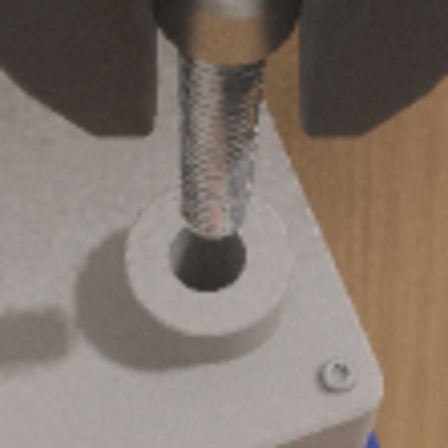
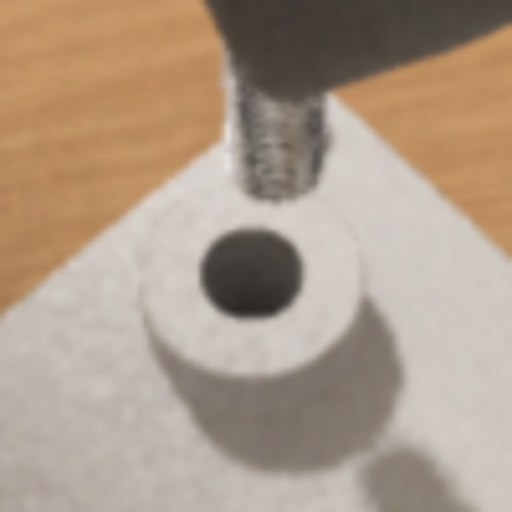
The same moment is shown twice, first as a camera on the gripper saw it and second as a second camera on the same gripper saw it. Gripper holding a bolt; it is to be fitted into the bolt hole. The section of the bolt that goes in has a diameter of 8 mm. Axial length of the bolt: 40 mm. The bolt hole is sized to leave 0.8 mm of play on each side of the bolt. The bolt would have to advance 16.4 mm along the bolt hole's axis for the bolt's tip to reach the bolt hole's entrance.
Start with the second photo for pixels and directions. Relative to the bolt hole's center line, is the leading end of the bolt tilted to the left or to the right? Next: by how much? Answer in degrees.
Right, 1°
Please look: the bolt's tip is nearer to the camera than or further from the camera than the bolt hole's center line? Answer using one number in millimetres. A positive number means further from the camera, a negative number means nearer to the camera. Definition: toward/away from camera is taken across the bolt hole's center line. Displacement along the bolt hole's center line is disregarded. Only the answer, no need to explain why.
+2
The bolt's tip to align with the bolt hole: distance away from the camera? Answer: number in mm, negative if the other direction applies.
-2
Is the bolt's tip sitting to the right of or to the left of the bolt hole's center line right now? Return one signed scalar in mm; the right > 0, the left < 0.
+2
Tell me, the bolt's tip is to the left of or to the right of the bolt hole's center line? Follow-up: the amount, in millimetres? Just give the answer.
Right, 2 mm
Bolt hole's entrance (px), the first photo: (207, 256)
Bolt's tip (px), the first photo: (212, 206)
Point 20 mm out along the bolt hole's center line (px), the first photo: (204, 166)
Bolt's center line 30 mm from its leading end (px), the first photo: (224, 22)
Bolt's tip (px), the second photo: (276, 167)
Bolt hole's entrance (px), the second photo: (252, 273)
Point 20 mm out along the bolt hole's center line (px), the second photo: (250, 164)
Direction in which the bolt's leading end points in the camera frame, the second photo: [-0.01, 0.27, 0.96]
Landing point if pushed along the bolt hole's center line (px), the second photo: (275, 255)
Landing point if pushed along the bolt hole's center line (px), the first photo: (214, 276)
